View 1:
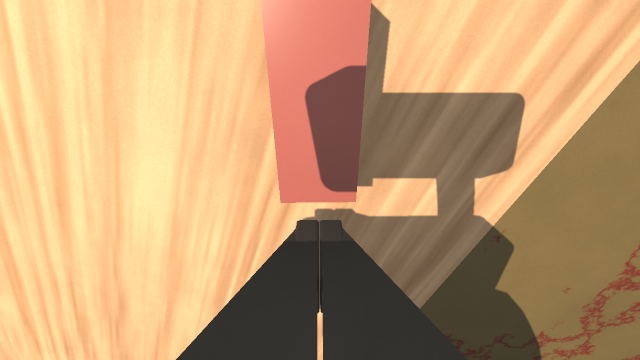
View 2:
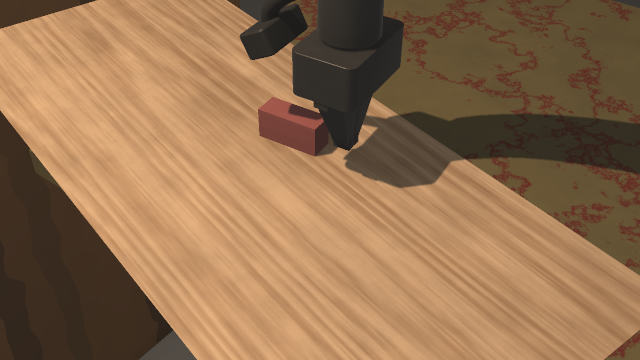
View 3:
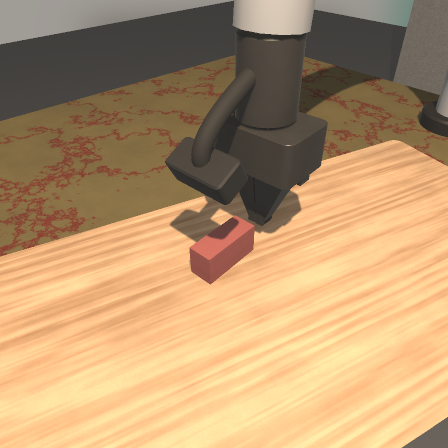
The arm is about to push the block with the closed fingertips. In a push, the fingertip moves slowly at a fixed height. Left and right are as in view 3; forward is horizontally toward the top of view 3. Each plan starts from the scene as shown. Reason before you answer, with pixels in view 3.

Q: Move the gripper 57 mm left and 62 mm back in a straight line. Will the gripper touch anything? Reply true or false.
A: Path of the gripper's tip: (259, 218) to (198, 264)
Height above the table: 17 mm to 17 mm
After 16 mm, a finger hits the block at (242, 220).
Answer: true

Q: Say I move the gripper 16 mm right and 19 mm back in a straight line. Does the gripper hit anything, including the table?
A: Path of the gripper's tip: (259, 218) to (278, 231)
Height above the table: 17 mm to 17 mm
Nothing is in the way.
Answer: No.

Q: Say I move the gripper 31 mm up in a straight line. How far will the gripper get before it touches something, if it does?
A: Path of the gripper's tip: (259, 218) to (261, 192)
Height above the table: 17 mm to 48 mm
Nothing is in the way.
Answer: All the way
